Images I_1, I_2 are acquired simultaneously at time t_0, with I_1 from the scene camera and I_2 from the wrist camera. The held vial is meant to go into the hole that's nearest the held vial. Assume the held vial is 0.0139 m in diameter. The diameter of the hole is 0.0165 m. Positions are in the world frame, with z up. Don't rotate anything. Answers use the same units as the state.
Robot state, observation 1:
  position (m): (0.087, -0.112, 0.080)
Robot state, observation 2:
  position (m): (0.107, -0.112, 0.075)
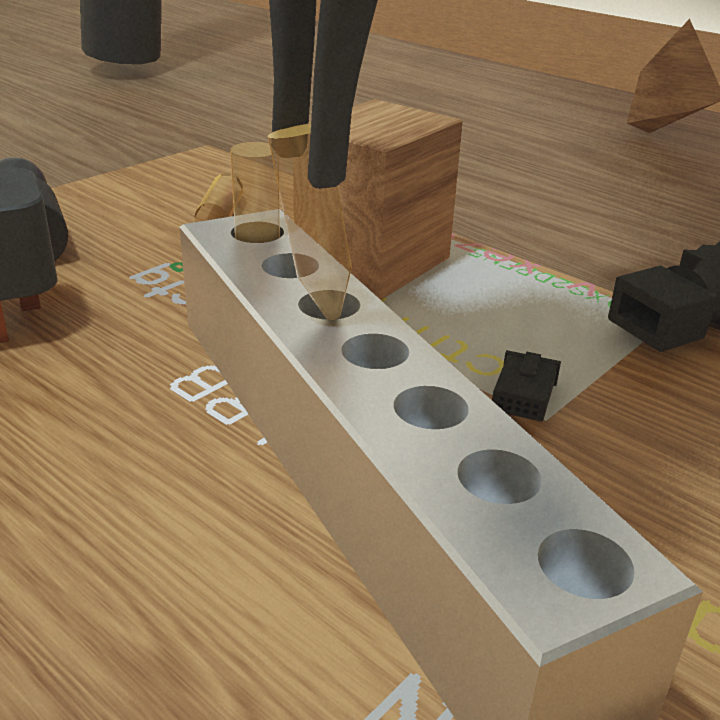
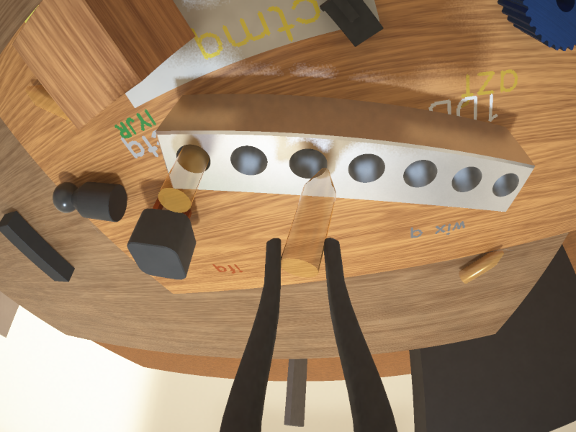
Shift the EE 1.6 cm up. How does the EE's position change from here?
(0.000, 0.000, 0.016)
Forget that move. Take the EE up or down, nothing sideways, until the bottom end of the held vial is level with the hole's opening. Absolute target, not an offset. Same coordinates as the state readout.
(0.107, -0.112, 0.074)
